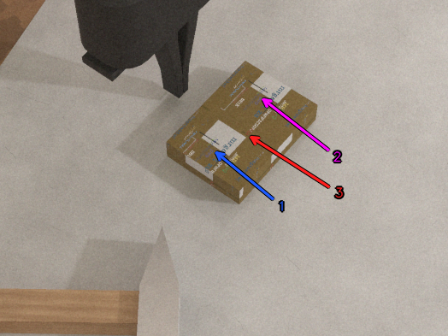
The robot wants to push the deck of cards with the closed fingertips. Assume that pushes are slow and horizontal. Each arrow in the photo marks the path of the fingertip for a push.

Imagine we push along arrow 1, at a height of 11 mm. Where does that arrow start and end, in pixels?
From (272, 198) to (216, 152)

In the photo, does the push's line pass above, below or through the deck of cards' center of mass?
Below it

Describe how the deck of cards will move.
It slides, and turns clockwise by about 30° (seen from above).
